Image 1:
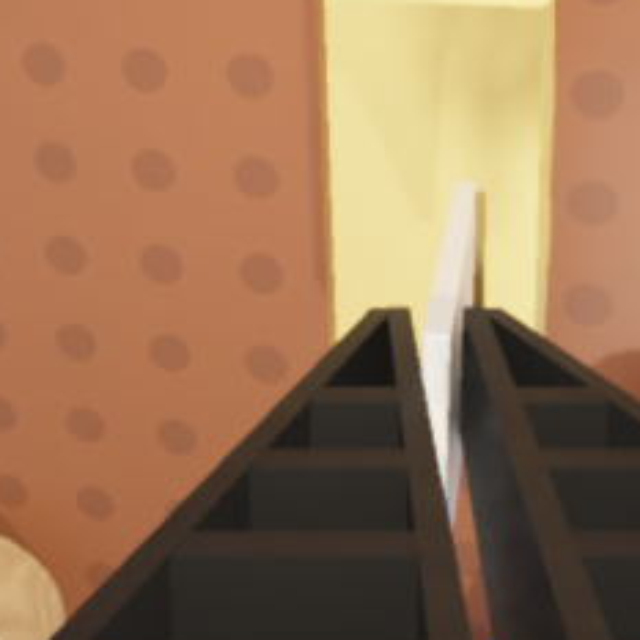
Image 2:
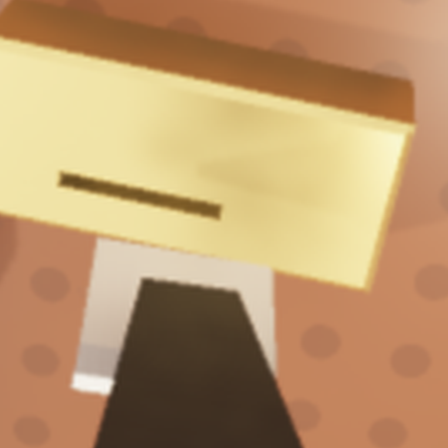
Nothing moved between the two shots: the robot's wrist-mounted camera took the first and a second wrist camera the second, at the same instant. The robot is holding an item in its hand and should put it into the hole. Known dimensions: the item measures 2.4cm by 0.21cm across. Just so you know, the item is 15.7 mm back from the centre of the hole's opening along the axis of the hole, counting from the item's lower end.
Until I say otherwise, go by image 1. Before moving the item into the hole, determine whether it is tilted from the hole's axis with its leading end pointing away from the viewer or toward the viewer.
away

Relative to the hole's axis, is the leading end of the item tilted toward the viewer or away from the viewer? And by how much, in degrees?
away, 6°

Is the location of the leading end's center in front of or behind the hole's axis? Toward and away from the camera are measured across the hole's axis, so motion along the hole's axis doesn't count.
in front

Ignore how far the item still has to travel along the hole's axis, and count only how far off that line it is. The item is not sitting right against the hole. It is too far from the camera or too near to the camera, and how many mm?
Too near to the camera, by 8.7 mm.

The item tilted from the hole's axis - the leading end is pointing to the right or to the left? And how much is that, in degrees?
left, 1°

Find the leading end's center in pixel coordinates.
x=462, y=289

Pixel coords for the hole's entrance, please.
x=474, y=281

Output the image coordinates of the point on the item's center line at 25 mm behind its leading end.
x=440, y=426

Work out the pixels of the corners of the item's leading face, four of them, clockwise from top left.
x=455, y=180, x=476, y=182, x=469, y=393, x=449, y=391

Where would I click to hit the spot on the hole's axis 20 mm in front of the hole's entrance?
x=455, y=385

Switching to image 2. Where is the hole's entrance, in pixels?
x=139, y=195

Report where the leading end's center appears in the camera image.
x=184, y=258

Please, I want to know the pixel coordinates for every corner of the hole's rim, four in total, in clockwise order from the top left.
x=59, y=170, x=222, y=204, x=219, y=220, x=57, y=186

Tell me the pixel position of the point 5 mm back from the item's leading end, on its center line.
x=182, y=277

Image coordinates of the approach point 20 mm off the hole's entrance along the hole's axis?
x=115, y=258

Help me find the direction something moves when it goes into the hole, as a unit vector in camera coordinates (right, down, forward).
[0.11, -0.52, 0.85]

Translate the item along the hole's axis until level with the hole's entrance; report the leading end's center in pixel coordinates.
x=198, y=209

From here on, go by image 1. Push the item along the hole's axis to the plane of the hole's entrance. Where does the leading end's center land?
x=476, y=216

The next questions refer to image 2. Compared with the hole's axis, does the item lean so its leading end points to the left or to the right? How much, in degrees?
left, 6°

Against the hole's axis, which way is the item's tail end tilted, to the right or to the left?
right
